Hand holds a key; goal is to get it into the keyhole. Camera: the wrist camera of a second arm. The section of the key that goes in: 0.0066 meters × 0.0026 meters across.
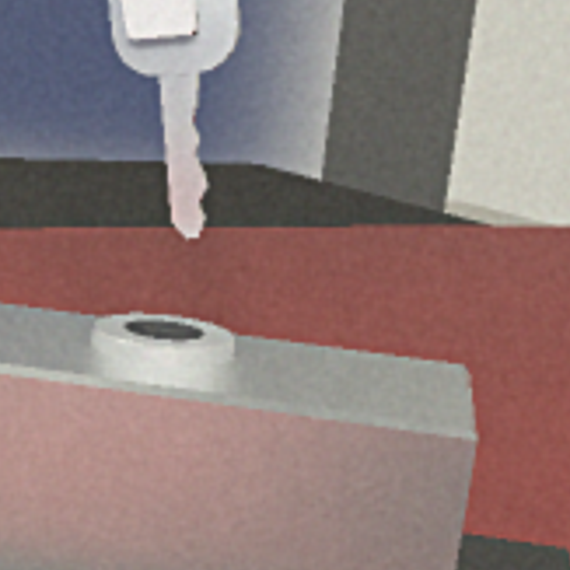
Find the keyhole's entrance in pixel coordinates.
(164, 330)
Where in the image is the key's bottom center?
(193, 237)
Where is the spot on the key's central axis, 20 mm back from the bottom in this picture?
(183, 120)
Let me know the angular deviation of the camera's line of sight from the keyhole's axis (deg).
77
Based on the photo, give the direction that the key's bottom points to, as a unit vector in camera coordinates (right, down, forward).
[0.09, 0.96, 0.28]
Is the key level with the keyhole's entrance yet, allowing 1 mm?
no
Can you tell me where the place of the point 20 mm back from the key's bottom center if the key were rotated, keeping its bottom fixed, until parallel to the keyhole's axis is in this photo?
(205, 120)
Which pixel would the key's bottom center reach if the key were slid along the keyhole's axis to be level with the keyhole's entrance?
(187, 290)
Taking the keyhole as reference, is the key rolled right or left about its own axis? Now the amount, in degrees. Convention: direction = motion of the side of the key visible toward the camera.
Can't tell exactly from this view: somewhere between 13° left and 30° right. I'd look again from closer, or from another side.
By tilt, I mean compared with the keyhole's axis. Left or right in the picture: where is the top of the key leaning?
Left
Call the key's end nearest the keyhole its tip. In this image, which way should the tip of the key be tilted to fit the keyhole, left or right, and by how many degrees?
Left, 11 degrees
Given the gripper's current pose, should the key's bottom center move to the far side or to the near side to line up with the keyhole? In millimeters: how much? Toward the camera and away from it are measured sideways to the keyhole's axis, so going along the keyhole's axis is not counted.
Unclear from this view: somewhere between 34.0 mm to the near side and 24.0 mm to the near side. A closer look or another angle would help.
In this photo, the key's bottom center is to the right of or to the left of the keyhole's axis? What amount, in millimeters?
3.2 mm right
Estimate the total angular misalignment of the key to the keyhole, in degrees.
11
